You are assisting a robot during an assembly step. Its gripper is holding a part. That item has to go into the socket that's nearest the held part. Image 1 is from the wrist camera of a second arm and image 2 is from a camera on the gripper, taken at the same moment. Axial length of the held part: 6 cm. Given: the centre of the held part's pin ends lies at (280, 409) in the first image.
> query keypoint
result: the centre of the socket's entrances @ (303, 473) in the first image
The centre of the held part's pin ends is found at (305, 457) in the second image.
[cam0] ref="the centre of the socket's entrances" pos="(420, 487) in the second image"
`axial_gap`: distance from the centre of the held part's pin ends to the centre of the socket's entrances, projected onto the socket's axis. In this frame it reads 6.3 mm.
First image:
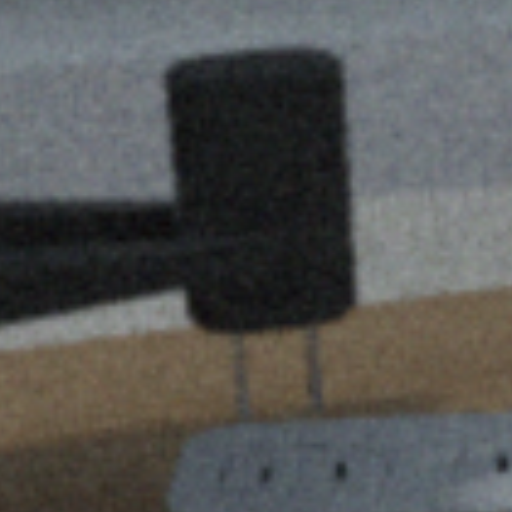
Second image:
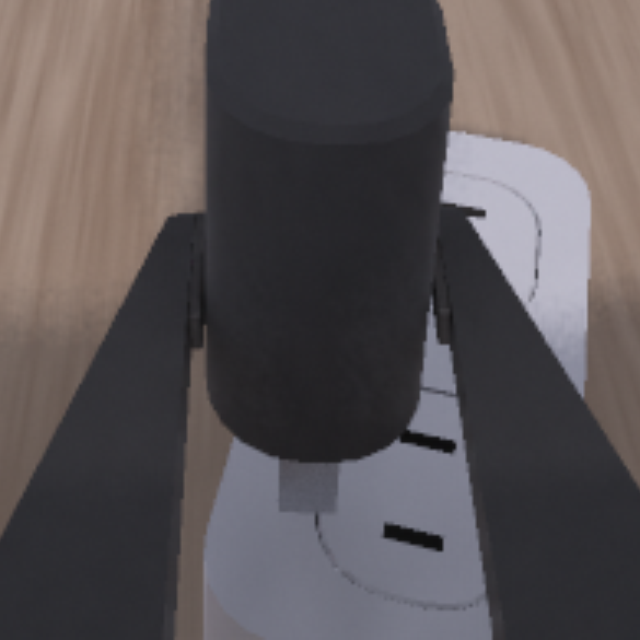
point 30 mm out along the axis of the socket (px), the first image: (290, 303)
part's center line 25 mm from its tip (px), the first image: (269, 271)
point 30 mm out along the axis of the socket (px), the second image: (441, 304)
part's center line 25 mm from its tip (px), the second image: (313, 301)
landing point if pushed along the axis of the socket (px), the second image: (303, 493)
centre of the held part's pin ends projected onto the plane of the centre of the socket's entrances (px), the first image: (282, 443)
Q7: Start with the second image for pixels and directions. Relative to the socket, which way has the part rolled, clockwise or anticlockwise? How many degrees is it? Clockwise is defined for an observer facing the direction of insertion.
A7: 13 degrees anticlockwise
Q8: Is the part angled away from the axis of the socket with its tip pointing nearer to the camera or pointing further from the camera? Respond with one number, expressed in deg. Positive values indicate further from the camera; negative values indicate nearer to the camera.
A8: 0
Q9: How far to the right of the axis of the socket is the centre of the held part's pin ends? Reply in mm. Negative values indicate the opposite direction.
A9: -13.4
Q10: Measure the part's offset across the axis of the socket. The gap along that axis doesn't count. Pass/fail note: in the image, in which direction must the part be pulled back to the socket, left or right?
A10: Right
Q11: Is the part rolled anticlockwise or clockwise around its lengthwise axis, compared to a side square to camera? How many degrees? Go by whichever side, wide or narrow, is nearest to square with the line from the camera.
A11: 4 degrees anticlockwise
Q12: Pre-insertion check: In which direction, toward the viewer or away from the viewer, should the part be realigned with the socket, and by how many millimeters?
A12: Away from the viewer, 3.1 mm
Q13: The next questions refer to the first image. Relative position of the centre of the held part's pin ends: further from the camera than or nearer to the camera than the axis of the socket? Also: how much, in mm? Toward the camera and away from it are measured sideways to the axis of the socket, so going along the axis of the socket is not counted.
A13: 13.4 mm further
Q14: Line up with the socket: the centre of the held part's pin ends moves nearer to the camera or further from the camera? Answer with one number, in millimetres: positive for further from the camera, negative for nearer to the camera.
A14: -13.4
